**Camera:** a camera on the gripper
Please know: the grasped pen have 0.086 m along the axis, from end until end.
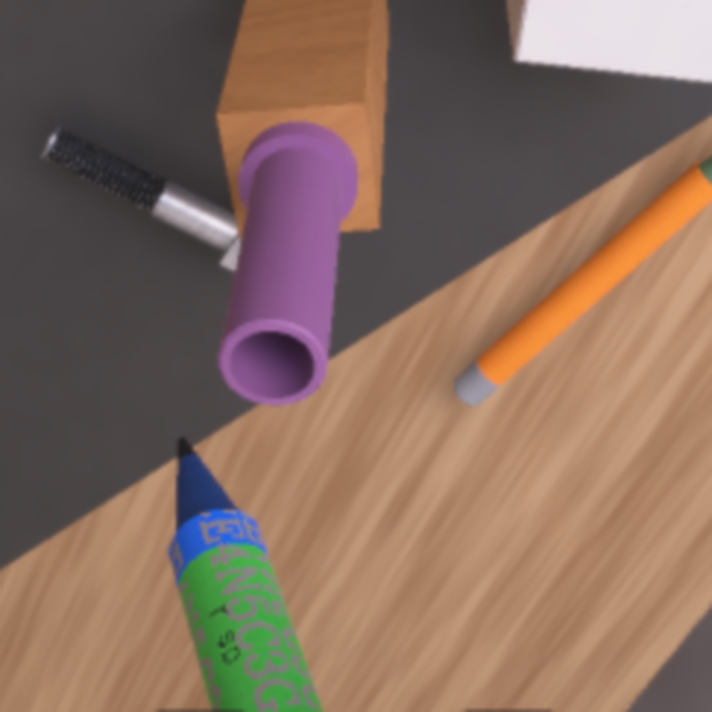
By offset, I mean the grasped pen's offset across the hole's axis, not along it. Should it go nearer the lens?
No
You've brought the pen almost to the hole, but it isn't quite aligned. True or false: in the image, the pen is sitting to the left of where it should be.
True
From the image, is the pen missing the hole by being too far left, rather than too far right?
Yes
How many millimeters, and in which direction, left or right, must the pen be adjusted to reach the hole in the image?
8.3 mm, right
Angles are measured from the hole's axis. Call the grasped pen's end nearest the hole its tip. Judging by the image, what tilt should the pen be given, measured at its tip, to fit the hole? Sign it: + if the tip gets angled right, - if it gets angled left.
20°
